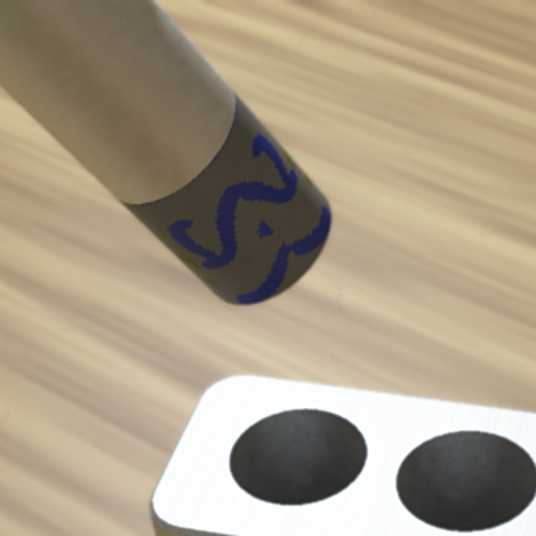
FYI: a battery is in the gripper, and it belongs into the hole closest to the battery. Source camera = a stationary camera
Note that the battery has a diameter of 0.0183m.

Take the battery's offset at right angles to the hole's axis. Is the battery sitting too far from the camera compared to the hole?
Yes
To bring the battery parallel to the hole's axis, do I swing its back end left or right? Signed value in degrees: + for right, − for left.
27
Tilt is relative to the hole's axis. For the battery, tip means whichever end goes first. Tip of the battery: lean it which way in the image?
Left
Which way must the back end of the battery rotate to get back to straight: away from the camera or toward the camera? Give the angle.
Away from the camera, 8°
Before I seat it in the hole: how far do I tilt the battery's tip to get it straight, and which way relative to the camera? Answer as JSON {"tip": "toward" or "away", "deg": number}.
{"tip": "toward", "deg": 8}
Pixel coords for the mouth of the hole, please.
[298, 455]
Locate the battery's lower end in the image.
[270, 245]
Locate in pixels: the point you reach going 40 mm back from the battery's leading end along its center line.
[64, 28]
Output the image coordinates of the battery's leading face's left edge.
[209, 277]
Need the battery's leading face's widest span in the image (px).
148 px
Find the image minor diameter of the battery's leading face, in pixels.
92 px
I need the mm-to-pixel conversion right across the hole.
7.3
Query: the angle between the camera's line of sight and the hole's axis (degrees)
46°
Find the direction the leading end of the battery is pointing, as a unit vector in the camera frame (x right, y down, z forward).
[0.50, 0.48, 0.72]
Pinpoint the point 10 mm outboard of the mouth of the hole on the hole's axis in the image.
[290, 402]
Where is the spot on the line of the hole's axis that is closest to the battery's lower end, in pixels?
[268, 254]
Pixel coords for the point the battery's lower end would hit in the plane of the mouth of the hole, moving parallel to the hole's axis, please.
[299, 446]
